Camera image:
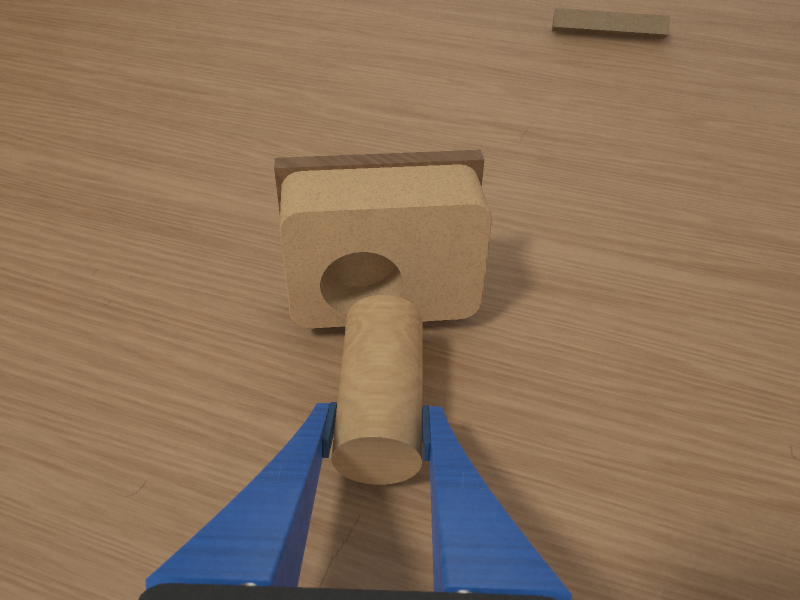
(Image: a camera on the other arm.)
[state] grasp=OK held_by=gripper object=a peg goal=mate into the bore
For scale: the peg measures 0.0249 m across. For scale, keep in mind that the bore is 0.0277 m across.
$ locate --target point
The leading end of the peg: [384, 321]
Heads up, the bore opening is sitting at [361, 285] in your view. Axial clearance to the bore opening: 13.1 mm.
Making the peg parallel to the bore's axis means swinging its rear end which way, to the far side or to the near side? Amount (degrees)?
near side, 4°
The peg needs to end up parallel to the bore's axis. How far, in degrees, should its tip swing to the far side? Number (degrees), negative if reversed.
4
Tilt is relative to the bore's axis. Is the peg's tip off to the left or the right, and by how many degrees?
The right, 8°
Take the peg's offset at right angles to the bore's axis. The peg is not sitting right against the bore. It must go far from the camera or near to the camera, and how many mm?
Near to the camera, by 5.6 mm.
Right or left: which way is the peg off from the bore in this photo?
It's off to the right.
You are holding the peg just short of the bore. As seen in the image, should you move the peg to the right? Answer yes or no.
No
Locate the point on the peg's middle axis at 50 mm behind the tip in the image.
[376, 455]
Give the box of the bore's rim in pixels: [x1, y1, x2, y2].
[320, 252, 402, 315]
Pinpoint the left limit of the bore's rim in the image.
[320, 289]
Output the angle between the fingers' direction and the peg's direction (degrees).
28°
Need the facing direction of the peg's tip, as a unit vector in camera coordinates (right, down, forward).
[0.03, -0.72, 0.70]
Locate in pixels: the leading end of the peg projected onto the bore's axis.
[364, 311]
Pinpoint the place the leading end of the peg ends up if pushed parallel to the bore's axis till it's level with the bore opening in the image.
[381, 295]
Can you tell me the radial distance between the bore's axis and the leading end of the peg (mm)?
8.3 mm
